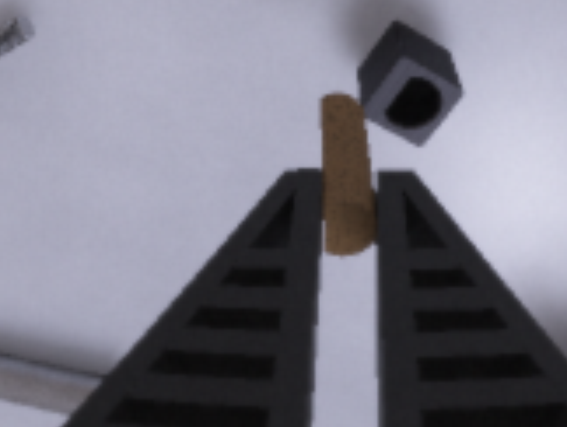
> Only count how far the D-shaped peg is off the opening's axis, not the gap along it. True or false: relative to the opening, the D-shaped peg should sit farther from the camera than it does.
True
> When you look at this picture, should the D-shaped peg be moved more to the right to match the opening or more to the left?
right
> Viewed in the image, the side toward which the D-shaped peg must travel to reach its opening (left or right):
Right
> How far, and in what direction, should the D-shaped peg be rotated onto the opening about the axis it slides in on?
33.2 degrees clockwise
